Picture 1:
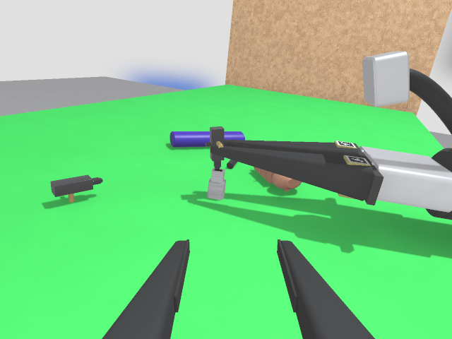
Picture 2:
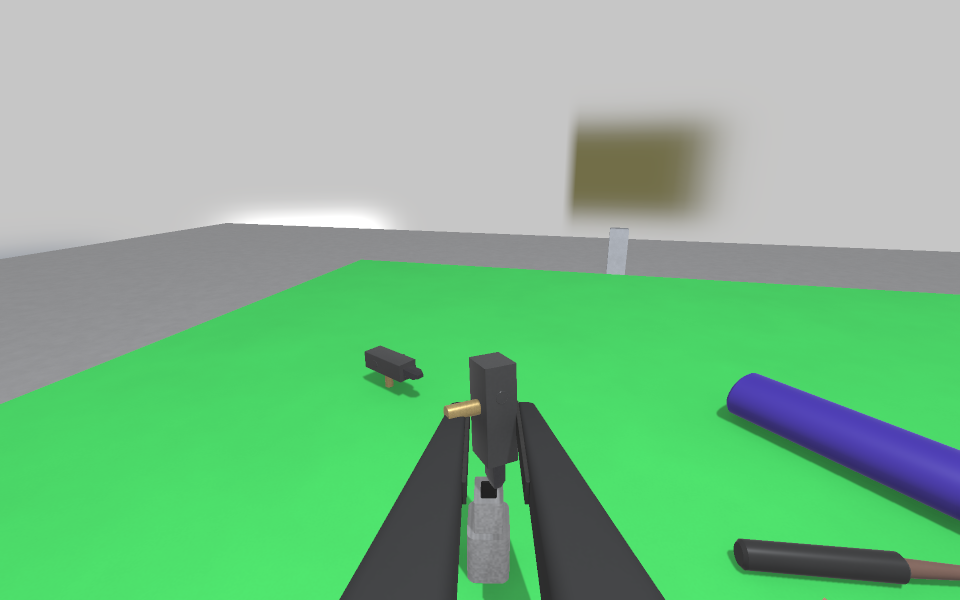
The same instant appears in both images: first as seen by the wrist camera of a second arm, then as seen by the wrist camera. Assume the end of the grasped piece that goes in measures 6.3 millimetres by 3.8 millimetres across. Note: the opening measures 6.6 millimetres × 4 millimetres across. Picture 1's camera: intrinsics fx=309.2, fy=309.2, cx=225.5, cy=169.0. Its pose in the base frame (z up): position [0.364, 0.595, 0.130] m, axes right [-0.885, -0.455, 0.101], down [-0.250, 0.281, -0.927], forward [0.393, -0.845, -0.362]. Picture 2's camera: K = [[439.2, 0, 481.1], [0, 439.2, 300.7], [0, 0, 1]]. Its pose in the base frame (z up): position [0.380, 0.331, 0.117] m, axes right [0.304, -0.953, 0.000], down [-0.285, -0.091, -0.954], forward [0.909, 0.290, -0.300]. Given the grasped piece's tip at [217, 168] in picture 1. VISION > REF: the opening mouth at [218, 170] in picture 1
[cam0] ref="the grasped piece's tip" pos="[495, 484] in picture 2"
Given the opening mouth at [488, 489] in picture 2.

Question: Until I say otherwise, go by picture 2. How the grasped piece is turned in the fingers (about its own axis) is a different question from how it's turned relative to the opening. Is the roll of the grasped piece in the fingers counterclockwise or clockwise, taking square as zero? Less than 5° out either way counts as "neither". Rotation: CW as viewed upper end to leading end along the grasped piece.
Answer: counterclockwise

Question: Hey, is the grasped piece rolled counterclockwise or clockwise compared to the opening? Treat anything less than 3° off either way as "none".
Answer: counterclockwise

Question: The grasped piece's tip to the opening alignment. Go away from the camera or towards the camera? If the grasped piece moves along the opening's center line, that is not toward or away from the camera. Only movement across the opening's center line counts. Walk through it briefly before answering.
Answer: Picture 2: leading end at [495, 484], opening at [488, 489]
Picture 1: leading end at [217, 168], opening at [218, 170]
Let g be the gap along the axis, d the offset away from picture 2's camera, and s the offset to the right in picture 2
s ≈ 1.9 mm
In picture 2 it looks 1.3 mm out along the axis: 0.76 g + 0.65 d - 0.01 s = 1.3
In picture 1 it looks -1.2 mm across the axis (right is positive): -0.98 d + 0.18 s = -1.2
Solving: g = 0.4 mm, d = 1.6 mm
Final answer: towards

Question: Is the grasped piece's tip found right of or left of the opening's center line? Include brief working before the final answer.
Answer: Leading end at [495, 484], opening at [488, 489]
Gap along the axis ≈ 0.3 mm
Pushed straight in, it lands at [495, 485]
Its miss has a component of 6.7 px right
Scale that way ≈ 3.45 px/mm
Offset = 6.7 / 3.45 = 1.9 mm
Final answer: right

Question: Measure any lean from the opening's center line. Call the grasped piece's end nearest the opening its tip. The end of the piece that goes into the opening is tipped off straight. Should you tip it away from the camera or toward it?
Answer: away

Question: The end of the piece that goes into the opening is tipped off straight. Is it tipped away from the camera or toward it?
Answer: toward
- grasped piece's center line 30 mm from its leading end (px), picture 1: [216, 137]
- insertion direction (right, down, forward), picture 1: [-0.10, 0.93, 0.36]
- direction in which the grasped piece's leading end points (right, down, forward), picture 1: [0.00, 0.93, 0.38]
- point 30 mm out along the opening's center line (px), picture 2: [489, 397]
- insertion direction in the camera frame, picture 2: [0.00, 0.95, 0.30]
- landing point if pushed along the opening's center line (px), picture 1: [217, 169]

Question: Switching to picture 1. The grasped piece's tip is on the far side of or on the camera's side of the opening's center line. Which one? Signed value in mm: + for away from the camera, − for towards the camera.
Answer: +2.2

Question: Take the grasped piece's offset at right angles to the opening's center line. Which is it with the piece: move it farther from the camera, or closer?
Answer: Move it closer to the camera, 2.2 mm.
